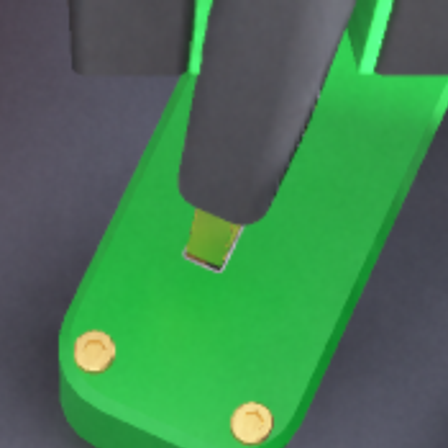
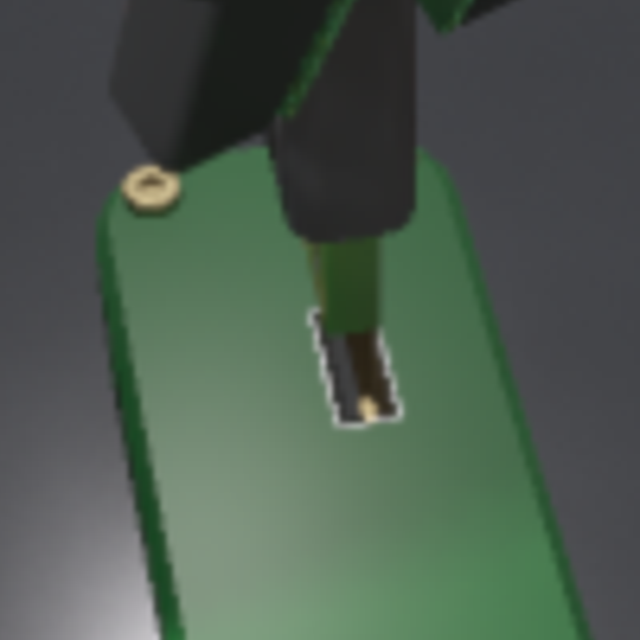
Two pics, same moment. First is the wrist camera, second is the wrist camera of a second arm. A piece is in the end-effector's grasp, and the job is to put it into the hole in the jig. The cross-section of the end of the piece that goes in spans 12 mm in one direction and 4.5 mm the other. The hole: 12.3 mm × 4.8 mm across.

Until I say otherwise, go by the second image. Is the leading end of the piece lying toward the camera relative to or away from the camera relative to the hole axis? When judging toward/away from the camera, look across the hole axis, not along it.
away
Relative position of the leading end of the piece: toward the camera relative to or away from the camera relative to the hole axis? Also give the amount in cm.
0.30 cm away
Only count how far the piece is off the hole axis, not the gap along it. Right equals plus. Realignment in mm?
1.0 mm
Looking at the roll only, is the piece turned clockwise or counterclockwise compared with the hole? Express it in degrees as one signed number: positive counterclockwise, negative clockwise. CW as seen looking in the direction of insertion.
0.0
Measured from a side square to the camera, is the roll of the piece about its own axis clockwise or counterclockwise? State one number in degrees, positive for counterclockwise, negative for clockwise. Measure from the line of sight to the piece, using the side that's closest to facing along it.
9.7
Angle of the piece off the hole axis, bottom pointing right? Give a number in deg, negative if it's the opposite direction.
-0.3
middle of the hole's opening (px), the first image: x=223, y=219
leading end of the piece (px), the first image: x=224, y=214
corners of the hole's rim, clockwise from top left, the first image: x=226, y=167, x=261, y=183, x=220, y=271, x=184, y=255
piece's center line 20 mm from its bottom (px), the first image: x=256, y=103
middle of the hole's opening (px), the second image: x=354, y=363
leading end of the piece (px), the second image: x=340, y=279
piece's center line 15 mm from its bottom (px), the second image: x=338, y=146
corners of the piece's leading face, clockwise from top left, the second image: x=300, y=230, x=354, y=222, x=382, y=330, x=326, y=339
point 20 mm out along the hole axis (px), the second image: x=350, y=191
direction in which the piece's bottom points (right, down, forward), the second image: [-0.08, 0.67, 0.74]
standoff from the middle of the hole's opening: 0.68 cm
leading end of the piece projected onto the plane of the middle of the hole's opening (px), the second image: x=342, y=335
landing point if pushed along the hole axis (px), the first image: x=215, y=243
